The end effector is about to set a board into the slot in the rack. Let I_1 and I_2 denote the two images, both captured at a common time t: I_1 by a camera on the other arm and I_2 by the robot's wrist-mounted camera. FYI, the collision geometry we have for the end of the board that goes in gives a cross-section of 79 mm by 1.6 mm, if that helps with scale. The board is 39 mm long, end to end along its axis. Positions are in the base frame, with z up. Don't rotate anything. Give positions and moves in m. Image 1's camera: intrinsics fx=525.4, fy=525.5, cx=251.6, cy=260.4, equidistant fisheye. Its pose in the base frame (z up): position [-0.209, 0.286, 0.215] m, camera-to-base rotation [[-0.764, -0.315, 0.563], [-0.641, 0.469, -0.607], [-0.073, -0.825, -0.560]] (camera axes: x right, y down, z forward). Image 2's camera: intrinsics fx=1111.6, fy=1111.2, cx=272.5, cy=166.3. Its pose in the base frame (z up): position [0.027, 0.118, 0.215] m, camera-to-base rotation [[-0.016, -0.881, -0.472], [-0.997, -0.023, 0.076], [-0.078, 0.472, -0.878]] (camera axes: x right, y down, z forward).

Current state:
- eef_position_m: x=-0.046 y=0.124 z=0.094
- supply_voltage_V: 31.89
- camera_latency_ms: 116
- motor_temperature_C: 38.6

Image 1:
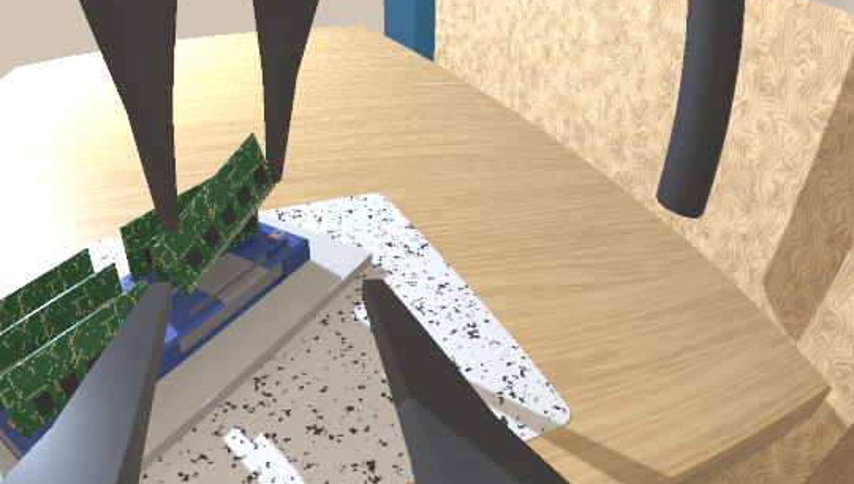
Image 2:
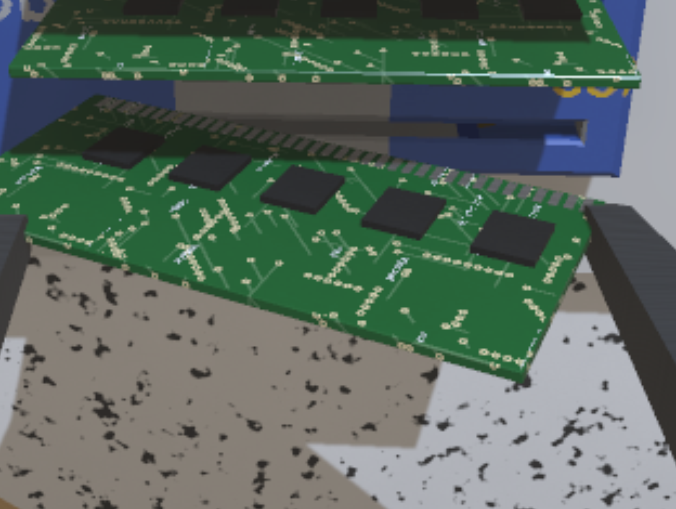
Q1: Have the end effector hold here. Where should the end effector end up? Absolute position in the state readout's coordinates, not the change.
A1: x=-0.046 y=0.124 z=0.094
